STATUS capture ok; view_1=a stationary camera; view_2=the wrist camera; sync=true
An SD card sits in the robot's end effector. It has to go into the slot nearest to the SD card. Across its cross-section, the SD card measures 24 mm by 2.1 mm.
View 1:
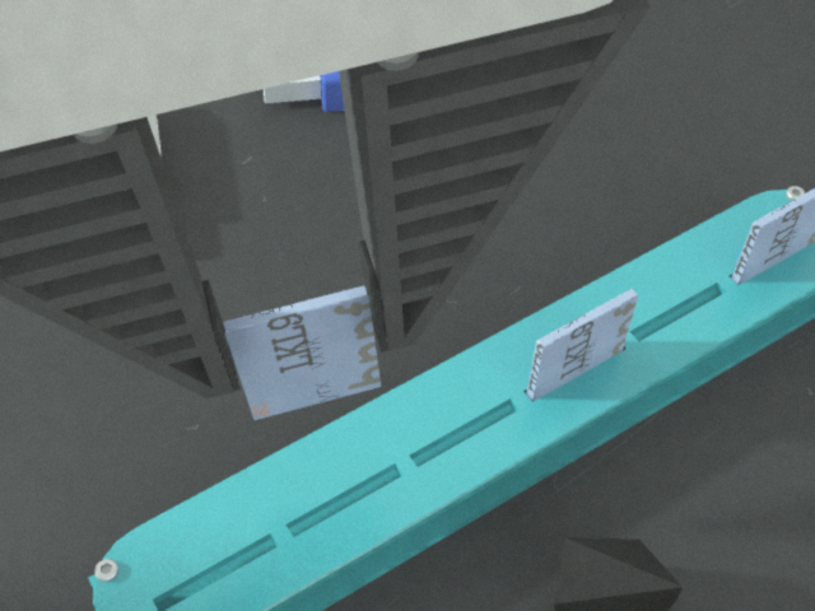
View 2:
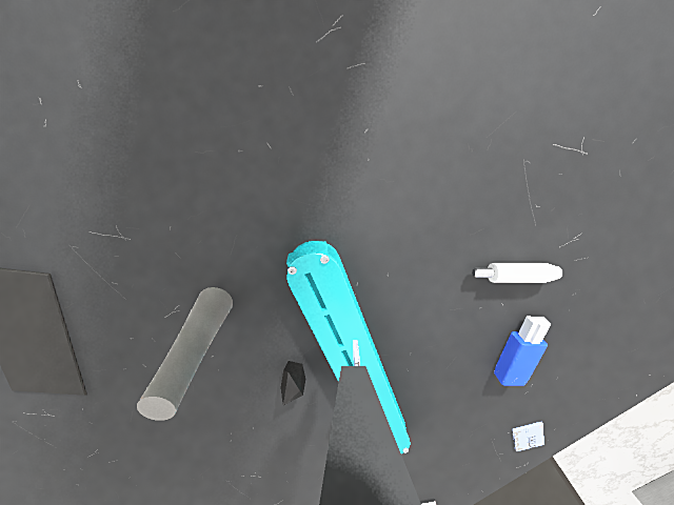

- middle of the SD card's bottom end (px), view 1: (316, 399)
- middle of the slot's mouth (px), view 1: (345, 499)
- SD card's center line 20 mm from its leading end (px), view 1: (304, 345)
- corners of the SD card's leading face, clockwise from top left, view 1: (252, 410), (378, 377), (381, 387), (254, 420)
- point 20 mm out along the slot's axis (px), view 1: (343, 449)
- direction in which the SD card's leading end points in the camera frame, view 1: [0.05, 0.52, 0.85]
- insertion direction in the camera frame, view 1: [-0.02, 0.58, 0.81]
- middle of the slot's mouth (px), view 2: (334, 331)
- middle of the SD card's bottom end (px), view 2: (355, 359)
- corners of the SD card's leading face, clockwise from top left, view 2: (353, 339), (357, 339), (358, 378), (353, 378)
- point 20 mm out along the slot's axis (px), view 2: (336, 358)
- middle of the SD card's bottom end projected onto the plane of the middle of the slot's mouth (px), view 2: (351, 326)
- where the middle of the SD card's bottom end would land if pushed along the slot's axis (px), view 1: (321, 461)
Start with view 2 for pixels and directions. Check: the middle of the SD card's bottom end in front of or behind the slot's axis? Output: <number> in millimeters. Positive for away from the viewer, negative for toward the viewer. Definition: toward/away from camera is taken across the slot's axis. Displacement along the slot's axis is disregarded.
-2.1
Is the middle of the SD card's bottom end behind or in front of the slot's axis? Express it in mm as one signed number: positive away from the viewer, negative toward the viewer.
-2.1
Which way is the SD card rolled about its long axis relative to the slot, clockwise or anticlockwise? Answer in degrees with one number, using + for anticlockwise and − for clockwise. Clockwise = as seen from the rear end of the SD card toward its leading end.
-18
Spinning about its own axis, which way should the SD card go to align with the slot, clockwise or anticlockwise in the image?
It should go anticlockwise.
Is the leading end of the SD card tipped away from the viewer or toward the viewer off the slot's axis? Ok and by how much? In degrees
5 degrees away
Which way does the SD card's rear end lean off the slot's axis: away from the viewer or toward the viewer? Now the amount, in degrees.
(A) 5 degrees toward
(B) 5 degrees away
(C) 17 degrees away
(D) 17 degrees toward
A
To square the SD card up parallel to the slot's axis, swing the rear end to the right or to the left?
right
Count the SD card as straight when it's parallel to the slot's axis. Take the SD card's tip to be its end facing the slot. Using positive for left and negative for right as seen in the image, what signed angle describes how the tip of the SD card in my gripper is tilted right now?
-3°
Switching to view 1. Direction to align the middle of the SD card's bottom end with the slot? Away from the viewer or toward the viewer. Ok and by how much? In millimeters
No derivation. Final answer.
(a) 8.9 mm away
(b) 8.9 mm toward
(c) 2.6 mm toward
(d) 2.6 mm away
b
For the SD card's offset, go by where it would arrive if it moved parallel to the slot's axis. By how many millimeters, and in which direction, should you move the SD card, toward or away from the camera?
8.9 mm toward the camera
